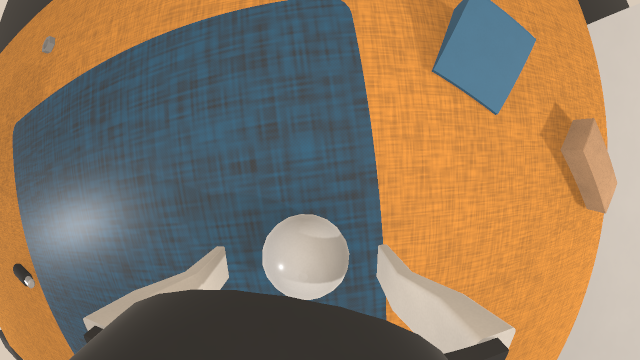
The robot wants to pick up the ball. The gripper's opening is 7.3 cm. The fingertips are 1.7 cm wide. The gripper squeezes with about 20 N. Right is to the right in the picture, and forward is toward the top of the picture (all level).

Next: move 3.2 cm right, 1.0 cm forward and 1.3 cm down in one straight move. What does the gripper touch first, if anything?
The ball

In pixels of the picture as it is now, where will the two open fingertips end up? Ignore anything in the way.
(292, 238) and (429, 232)
